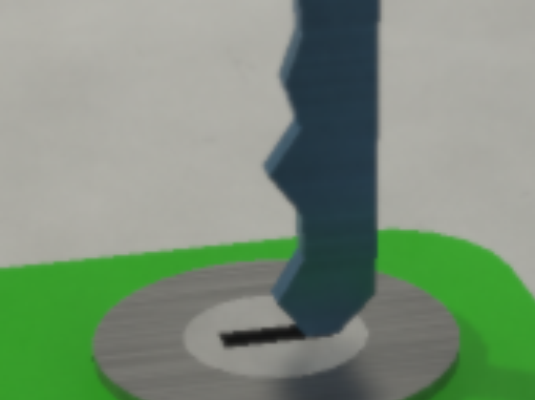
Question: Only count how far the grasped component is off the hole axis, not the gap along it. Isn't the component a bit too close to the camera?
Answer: Yes
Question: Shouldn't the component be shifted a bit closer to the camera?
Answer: No
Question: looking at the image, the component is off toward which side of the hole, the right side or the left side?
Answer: the right side
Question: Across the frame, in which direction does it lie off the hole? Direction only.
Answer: right
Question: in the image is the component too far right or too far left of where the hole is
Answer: too far right
